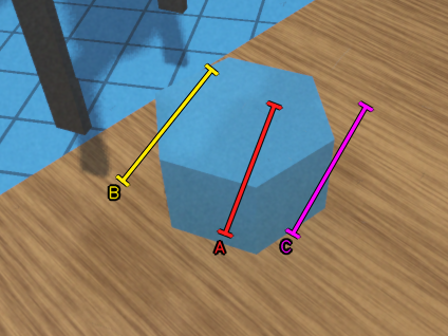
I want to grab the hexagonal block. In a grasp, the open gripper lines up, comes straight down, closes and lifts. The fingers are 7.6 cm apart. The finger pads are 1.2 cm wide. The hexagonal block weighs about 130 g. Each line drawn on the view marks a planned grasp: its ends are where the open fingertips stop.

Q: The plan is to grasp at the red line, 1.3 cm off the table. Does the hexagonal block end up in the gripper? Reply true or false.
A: true
